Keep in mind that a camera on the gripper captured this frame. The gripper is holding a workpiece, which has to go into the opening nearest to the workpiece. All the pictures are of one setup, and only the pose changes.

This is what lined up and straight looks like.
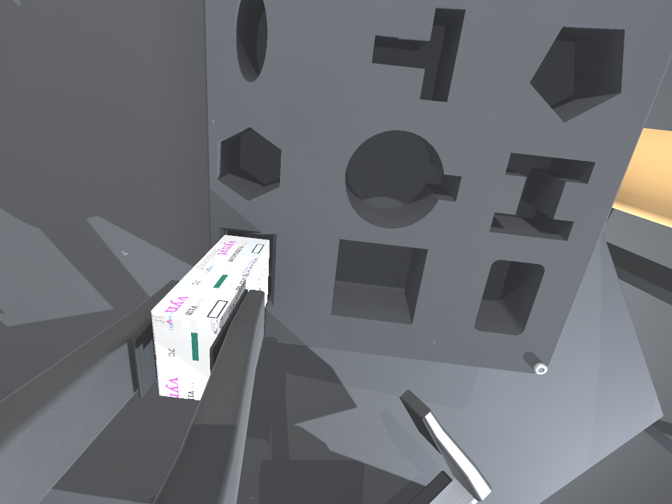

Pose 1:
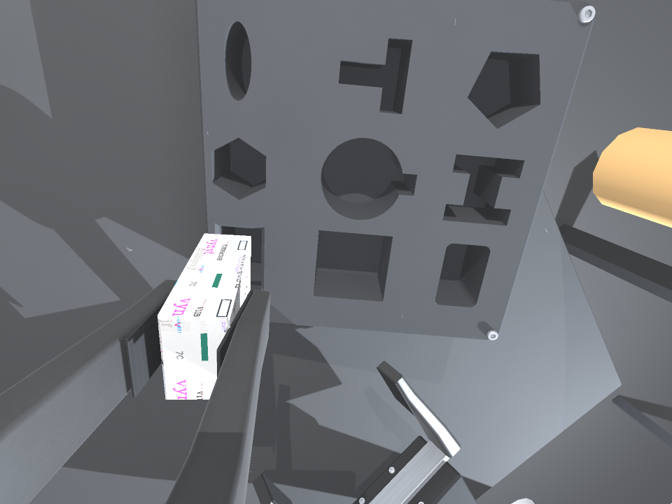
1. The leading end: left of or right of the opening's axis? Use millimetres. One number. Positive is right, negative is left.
2.7
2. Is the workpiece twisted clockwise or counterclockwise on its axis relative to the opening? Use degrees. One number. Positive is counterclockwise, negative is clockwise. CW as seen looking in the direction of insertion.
-1
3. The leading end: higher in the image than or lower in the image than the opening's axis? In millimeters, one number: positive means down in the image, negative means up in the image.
-9.3
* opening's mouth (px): (240, 258)

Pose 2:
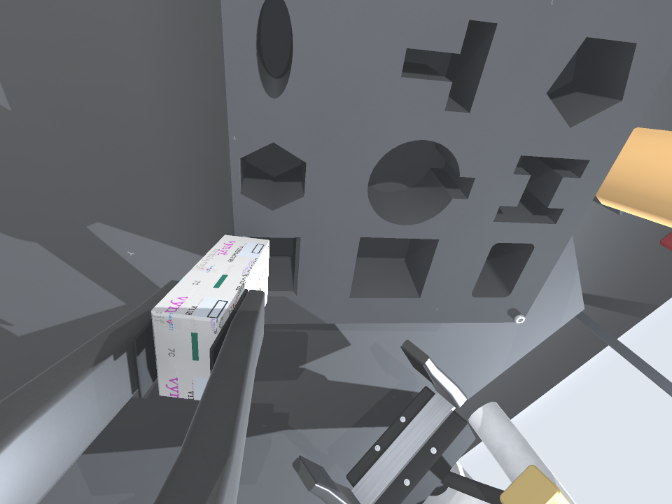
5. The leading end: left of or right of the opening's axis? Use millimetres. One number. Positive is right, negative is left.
-12.4
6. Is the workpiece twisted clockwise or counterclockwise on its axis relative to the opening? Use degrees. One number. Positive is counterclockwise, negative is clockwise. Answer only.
0
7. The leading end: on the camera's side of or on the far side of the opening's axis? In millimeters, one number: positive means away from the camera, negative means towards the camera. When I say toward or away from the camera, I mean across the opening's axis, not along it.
-3.5
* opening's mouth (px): (271, 268)

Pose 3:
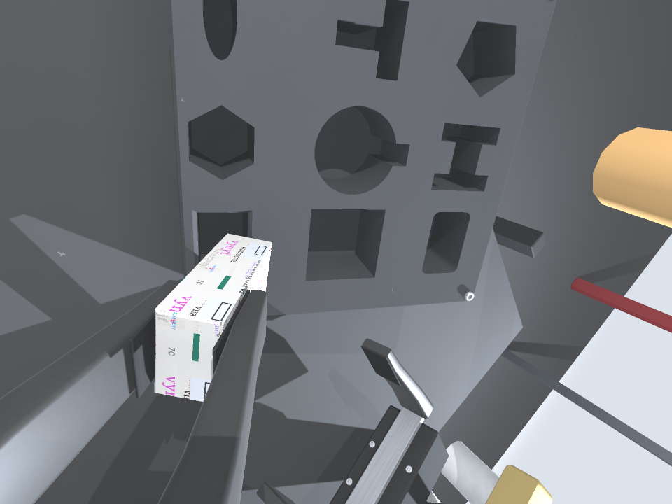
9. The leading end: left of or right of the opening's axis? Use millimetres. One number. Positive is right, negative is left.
10.0
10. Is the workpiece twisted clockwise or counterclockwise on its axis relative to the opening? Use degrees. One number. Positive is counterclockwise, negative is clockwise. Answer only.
-5
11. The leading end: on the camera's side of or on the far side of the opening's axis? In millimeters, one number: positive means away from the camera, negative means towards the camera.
8.6
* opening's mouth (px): (223, 248)
